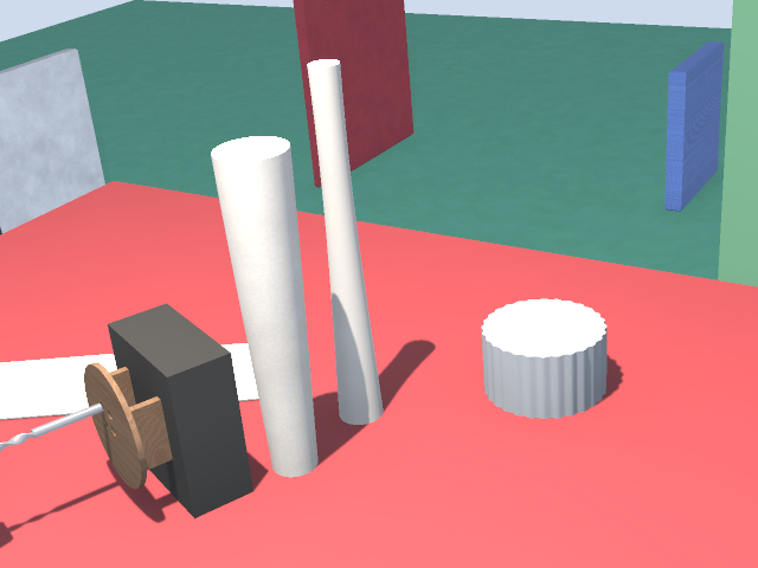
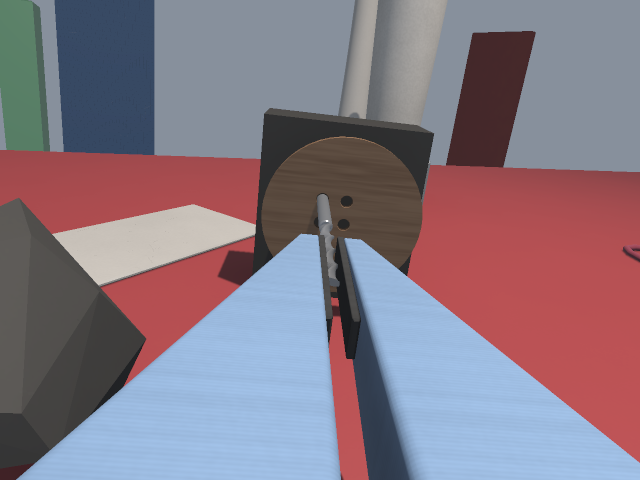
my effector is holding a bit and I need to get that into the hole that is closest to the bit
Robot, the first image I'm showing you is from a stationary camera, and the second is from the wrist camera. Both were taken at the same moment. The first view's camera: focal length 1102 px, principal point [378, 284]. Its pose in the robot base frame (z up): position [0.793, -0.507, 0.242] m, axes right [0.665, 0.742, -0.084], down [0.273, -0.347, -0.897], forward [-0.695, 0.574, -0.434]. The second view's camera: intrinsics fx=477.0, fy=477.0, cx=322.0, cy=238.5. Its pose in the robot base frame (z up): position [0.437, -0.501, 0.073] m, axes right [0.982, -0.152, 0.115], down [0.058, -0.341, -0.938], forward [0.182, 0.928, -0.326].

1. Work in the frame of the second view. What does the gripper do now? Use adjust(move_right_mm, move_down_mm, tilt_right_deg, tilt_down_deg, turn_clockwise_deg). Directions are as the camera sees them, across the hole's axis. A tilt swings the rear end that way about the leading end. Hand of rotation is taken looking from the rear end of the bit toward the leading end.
adjust(0.0, 0.0, 0, 0, 0)
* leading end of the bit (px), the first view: [101, 406]
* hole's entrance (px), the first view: [102, 406]
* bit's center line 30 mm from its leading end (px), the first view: [20, 438]
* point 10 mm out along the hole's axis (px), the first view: [75, 417]
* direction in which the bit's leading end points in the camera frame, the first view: [0.82, -0.31, 0.48]
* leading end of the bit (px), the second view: [322, 199]
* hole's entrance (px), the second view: [322, 199]
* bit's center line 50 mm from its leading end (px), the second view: [330, 265]
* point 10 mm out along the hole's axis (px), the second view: [323, 208]
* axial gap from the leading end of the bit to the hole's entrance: 0.2 mm
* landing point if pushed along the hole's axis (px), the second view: [322, 199]
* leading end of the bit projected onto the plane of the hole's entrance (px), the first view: [102, 406]
